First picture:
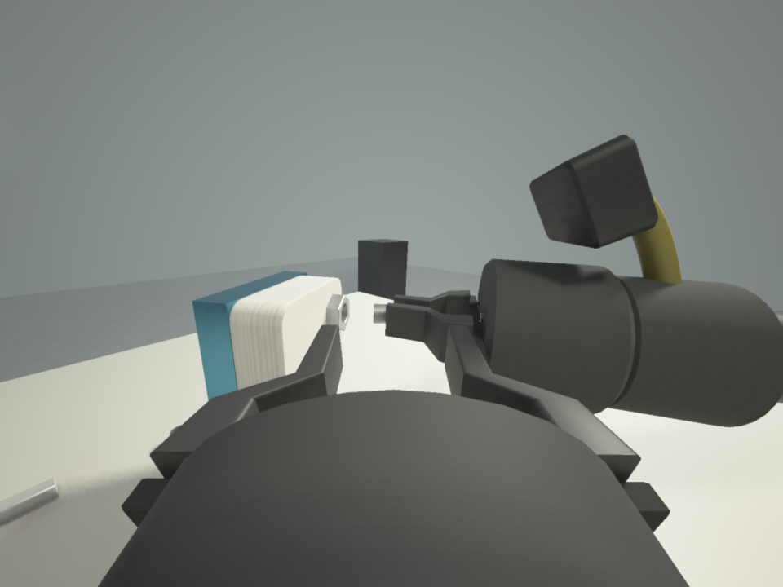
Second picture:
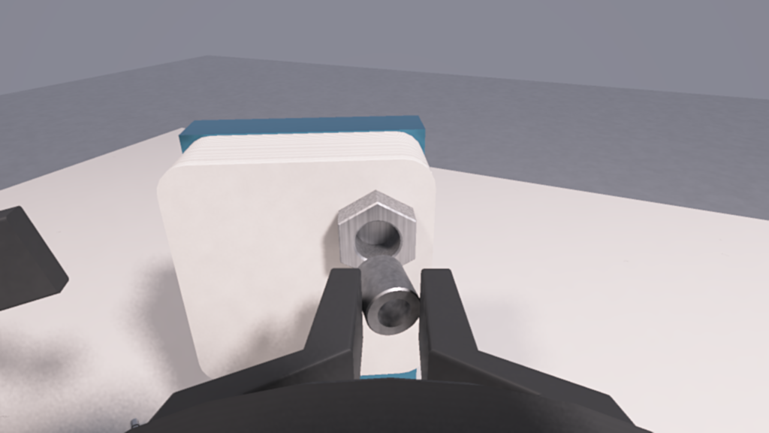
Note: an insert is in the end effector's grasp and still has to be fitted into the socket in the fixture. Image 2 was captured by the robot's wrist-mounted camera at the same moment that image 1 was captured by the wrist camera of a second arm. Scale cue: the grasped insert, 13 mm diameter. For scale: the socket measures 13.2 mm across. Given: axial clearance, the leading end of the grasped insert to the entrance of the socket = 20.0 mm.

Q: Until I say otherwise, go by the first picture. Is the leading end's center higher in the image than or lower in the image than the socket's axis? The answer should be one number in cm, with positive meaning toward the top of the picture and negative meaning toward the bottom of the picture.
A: 0.1

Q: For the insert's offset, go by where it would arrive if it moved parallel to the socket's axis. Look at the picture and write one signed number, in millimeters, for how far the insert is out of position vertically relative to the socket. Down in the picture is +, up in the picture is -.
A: -1 mm

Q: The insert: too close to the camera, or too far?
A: Too close

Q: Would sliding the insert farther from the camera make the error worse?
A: No

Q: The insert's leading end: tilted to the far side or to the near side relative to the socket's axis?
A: near side

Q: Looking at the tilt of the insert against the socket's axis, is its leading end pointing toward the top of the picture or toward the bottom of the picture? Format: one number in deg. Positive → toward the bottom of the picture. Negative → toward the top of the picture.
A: 4

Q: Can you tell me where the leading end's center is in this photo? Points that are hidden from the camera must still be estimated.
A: (373, 313)

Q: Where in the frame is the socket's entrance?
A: (344, 313)

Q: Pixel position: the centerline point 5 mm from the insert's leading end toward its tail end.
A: (381, 313)

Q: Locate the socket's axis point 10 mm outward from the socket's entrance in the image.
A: (359, 314)

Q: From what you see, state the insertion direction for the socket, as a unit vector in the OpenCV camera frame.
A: [-0.99, -0.07, 0.15]

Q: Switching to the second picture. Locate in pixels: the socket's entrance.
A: (377, 242)

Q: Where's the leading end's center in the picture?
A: (378, 277)

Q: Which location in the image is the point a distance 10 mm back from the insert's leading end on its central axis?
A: (389, 301)

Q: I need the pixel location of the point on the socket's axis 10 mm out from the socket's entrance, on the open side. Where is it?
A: (379, 261)

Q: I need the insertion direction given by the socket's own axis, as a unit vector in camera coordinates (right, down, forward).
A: [-0.08, -0.46, 0.89]

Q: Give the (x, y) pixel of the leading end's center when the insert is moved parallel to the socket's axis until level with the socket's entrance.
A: (374, 237)

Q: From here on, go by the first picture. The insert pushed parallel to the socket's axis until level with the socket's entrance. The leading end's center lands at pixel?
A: (344, 311)
